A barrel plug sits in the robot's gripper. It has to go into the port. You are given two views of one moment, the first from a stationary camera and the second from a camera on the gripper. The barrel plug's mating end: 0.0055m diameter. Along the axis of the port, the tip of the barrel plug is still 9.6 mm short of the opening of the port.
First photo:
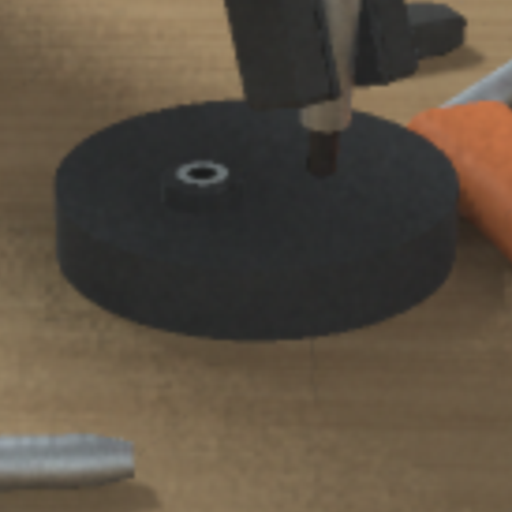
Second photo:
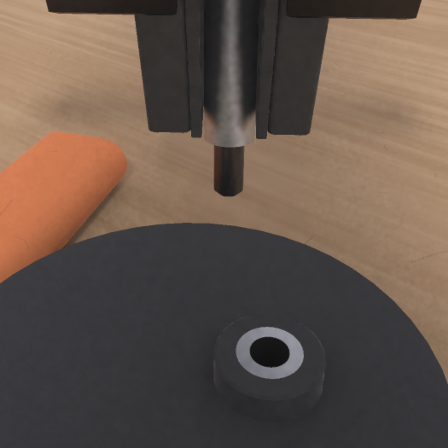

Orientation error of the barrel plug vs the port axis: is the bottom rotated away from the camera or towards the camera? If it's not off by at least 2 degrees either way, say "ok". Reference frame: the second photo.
Towards
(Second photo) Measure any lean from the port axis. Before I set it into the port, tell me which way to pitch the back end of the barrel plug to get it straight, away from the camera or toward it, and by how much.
Toward the camera by 5°
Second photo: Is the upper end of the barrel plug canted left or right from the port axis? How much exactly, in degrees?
0 degrees
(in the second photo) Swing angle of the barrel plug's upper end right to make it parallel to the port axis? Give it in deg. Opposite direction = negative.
0
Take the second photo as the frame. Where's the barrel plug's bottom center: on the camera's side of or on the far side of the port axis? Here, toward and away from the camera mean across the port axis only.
Far side
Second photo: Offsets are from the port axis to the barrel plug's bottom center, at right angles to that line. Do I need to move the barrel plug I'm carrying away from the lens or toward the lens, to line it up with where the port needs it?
I need to move it toward the lens.
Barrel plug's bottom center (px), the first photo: [320, 172]
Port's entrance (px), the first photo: [202, 173]
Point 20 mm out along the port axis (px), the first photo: [201, 79]
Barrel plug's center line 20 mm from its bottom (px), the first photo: [328, 76]
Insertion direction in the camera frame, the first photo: [0.03, 0.90, 0.43]
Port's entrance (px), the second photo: [269, 351]
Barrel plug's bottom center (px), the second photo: [228, 192]
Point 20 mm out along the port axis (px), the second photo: [276, 244]
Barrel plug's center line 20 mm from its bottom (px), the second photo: [230, 89]
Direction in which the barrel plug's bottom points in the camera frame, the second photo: [-0.01, 0.93, 0.38]
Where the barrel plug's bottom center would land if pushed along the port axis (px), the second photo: [227, 234]
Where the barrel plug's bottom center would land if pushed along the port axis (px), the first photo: [320, 218]
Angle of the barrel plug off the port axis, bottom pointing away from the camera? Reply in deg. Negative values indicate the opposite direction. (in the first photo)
4
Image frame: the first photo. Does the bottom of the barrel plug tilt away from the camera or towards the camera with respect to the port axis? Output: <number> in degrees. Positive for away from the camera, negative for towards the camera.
4
